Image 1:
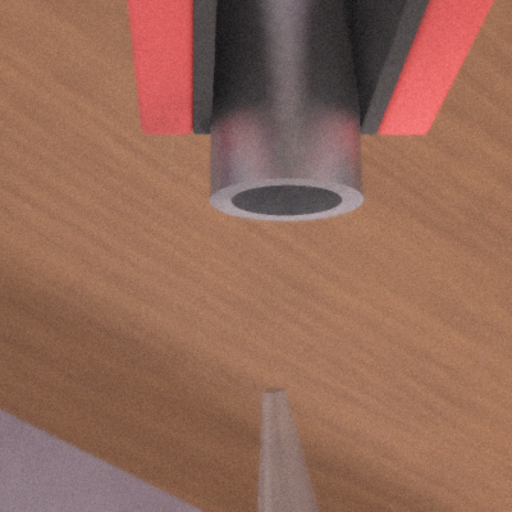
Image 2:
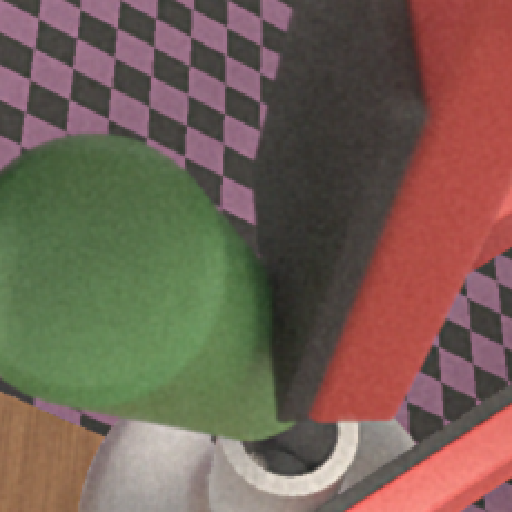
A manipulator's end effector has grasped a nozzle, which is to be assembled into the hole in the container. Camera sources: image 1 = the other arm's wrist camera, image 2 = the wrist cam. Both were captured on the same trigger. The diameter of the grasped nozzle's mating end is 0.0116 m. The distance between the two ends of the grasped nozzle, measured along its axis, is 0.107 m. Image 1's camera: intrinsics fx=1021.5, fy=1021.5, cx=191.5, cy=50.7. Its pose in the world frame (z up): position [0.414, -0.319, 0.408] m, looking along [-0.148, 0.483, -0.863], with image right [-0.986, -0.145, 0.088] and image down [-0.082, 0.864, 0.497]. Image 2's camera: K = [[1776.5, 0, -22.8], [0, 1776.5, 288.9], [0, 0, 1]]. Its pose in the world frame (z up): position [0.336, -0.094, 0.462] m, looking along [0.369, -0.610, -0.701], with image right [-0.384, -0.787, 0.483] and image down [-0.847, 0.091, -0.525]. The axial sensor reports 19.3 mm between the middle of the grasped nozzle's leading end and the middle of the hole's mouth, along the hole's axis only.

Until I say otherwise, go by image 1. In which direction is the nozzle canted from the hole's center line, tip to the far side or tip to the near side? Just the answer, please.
near side

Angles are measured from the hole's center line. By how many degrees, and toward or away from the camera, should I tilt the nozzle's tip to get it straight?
18 degrees, away from the camera.

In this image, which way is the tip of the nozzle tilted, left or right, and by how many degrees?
Left, 6 degrees

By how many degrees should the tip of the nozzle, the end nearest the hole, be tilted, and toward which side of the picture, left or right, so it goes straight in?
6° to the right

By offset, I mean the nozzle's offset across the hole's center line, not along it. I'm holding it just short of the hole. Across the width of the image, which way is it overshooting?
To the left.

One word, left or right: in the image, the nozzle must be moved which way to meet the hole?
right

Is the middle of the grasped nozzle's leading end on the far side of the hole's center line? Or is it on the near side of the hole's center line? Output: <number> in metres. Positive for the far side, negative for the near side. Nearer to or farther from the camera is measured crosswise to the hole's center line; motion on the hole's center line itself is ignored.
+0.0027
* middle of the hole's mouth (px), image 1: (286, 201)
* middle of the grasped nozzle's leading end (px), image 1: (274, 390)
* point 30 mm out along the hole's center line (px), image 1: (293, 503)
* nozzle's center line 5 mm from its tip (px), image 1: (280, 440)
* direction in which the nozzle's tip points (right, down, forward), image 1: [-0.11, -0.99, 0.12]
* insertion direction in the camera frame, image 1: [0.02, -0.91, 0.41]
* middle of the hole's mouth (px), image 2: (288, 429)
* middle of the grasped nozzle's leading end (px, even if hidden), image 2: (274, 380)
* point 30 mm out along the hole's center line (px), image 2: (312, 344)
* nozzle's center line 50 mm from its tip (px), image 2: (219, 347)
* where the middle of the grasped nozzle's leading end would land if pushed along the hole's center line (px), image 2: (262, 431)
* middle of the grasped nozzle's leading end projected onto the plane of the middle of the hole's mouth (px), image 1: (271, 207)

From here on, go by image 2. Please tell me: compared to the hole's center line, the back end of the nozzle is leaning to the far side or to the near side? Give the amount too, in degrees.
near side, 18 degrees

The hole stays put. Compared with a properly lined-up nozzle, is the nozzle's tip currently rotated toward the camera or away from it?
The tip is rotated 18° away from the camera.
